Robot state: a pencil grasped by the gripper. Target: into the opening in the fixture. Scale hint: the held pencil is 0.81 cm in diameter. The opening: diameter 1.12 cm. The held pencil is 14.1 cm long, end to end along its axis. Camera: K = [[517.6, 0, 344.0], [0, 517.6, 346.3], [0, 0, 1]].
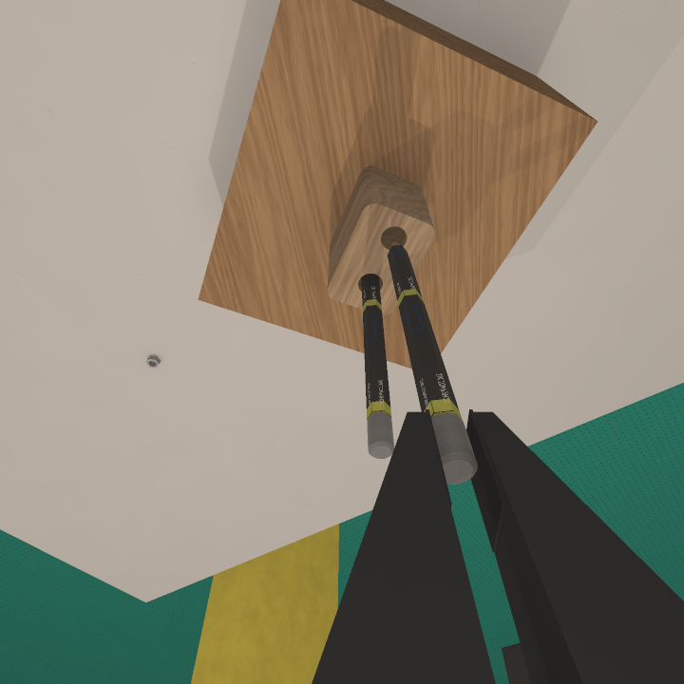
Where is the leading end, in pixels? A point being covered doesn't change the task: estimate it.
(394, 241)

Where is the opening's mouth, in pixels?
(393, 238)

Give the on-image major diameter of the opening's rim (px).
26

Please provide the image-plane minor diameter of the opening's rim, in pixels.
24

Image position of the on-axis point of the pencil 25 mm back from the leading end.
(399, 261)

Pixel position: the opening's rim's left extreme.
(380, 240)

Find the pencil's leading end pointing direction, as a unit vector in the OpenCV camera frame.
[0.00, -0.49, 0.87]

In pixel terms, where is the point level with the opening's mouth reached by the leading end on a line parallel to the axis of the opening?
(393, 239)

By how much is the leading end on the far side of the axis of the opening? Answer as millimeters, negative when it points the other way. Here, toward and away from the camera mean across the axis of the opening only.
1

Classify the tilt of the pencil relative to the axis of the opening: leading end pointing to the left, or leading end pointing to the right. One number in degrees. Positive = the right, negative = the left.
-2

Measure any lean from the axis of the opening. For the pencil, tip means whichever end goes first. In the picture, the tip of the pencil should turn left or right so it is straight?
right

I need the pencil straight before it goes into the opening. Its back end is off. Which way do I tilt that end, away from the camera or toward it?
Away from the camera.

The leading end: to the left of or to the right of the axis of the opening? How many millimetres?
0 mm

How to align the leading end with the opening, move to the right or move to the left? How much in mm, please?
0 mm
